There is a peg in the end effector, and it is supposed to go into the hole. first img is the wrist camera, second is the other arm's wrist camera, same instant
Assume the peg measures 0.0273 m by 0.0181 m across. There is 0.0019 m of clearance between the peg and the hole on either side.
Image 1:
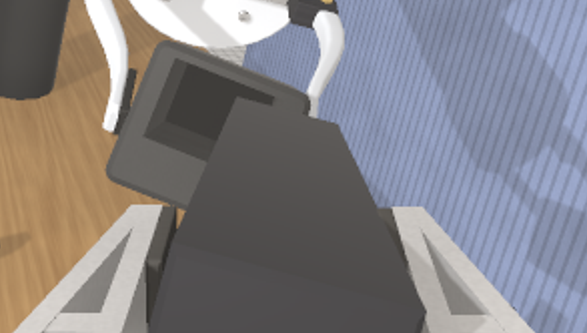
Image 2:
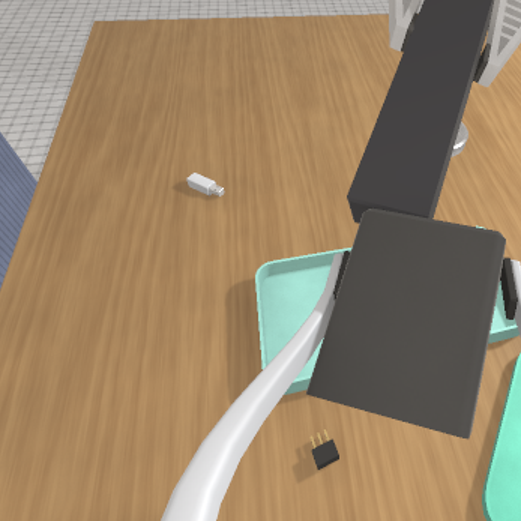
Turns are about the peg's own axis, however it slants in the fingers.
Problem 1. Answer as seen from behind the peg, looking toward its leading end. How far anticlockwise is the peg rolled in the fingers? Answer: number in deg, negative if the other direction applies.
-14.4
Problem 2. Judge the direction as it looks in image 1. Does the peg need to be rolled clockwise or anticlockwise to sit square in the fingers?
anticlockwise
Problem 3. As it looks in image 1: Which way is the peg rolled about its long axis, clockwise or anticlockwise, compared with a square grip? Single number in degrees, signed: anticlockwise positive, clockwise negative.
-14.4
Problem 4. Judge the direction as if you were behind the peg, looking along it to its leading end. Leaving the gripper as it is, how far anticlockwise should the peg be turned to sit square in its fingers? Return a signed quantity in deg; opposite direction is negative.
14.4
